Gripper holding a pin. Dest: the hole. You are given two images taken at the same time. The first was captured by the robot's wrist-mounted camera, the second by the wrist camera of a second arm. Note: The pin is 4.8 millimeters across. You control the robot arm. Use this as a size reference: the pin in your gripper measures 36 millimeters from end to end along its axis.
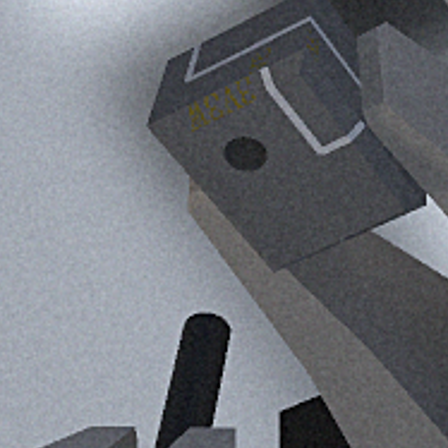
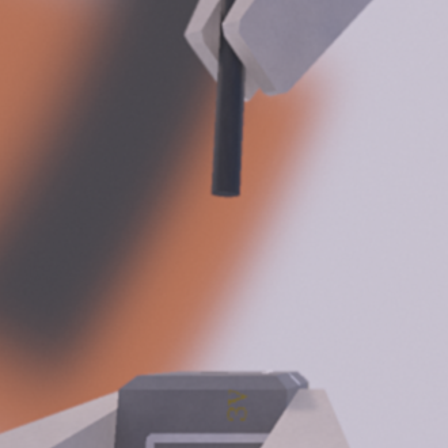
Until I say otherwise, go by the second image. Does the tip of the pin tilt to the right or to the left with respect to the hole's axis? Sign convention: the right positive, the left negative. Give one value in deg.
0
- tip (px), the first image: (207,329)
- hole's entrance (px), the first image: (245,154)
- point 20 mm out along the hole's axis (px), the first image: (220,269)
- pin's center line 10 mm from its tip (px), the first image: (190,405)
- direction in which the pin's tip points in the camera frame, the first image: [0.01, -0.55, 0.84]
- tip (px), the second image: (225,194)
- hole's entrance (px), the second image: (216,372)
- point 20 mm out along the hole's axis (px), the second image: (223,247)
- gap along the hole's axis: 29 mm
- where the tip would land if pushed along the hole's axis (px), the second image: (216,372)
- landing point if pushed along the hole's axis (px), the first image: (245,154)
